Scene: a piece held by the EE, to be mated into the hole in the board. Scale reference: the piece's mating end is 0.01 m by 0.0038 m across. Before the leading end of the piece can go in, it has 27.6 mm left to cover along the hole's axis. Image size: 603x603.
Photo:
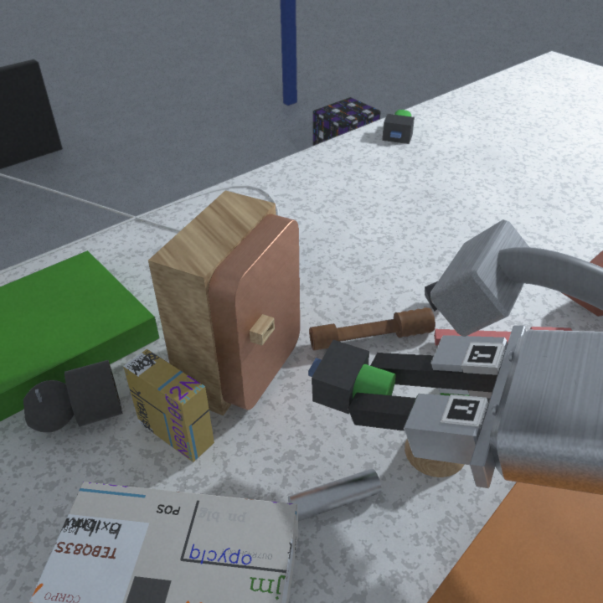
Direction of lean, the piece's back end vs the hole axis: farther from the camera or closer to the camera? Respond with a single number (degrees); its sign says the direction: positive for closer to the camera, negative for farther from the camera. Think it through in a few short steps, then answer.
If it were straight, the piece would be seen about 73° from end-on
It's seen about 74° from end-on
Its back end leans 74 - 73 = 1° farther from the camera, so its tip points closer to the camera
Final answer: -1
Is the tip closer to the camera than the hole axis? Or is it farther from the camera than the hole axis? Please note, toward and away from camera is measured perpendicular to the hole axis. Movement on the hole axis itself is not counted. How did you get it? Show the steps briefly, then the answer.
Tip at [311, 366], hole at [268, 331]
Gap along the axis ≈ 27.6 mm
Pushed straight in, it lands at [265, 350]
Its miss has a component of 3.6 px farther from the camera
Scale that way ≈ 0.68 px/mm
Offset = 3.6 / 0.68 = 5.3 mm
Final answer: Farther
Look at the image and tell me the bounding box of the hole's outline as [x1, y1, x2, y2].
[263, 323, 273, 340]
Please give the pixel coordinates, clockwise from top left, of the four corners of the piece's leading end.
[315, 358], [315, 362], [308, 375], [308, 371]
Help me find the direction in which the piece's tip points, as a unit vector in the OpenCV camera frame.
[-0.91, -0.27, 0.31]
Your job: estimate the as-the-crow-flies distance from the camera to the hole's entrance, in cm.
33.7 cm
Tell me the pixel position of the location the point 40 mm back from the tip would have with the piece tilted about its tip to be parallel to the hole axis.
[383, 391]
